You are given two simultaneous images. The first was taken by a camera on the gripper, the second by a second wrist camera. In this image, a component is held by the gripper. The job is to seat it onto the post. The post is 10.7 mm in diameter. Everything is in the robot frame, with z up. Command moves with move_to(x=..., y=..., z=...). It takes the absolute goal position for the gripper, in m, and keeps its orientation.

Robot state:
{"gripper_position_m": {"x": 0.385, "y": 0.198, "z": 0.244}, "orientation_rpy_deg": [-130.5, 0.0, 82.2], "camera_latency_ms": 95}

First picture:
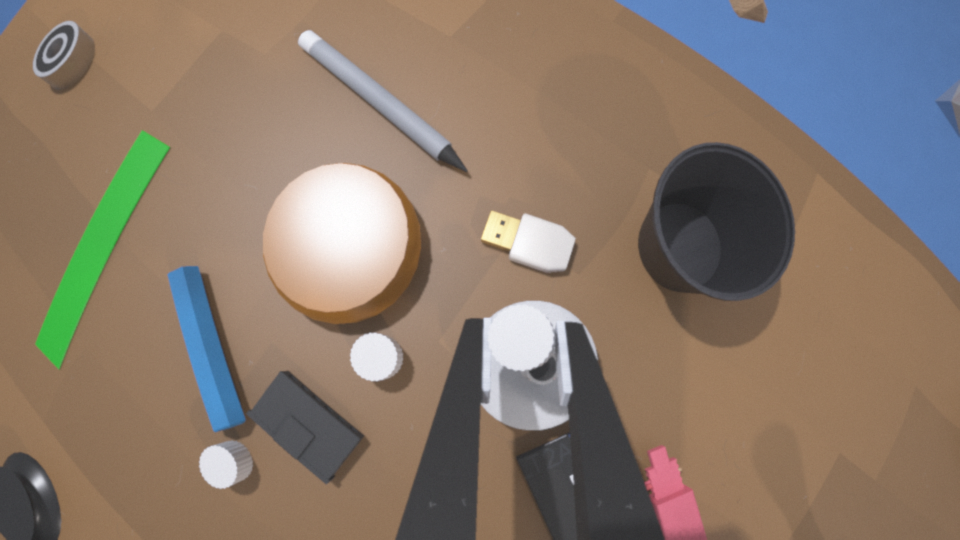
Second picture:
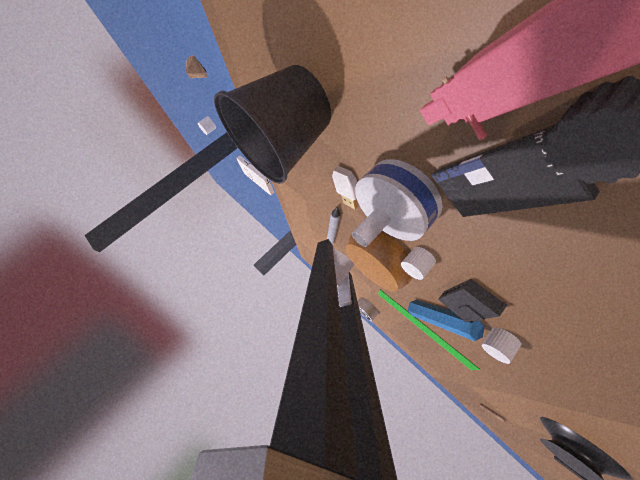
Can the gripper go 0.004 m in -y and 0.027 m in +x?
move_to(x=0.412, y=0.194, z=0.244)
